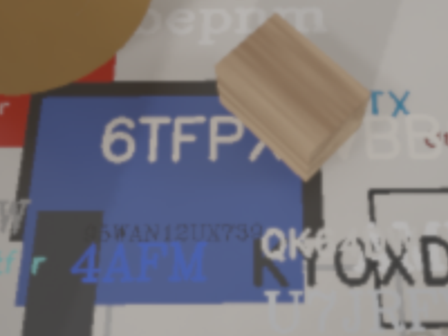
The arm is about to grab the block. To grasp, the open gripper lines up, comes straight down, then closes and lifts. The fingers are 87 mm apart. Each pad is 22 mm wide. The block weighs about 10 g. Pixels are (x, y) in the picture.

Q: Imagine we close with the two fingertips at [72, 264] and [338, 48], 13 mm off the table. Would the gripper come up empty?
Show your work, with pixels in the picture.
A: Way in: clear.
The fingers overlap it by 10 mm from their tips.
Width at the pads: 22 mm
Once gripped, the pads press on it head-on.
Weight: about 10 g
Center of mass: [290, 97], 2 mm horizontally from the middle of where it's gripped
The pads can hold that.
Answer: No
